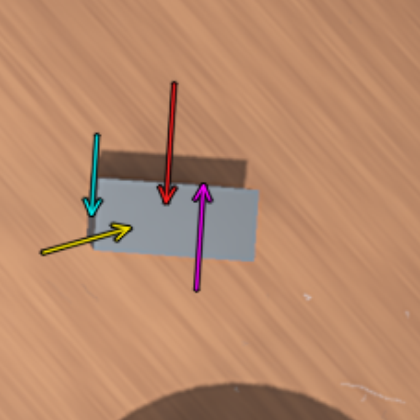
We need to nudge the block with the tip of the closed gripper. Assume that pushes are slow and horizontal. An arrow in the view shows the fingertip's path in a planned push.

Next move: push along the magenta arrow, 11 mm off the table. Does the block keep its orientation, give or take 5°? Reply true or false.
false
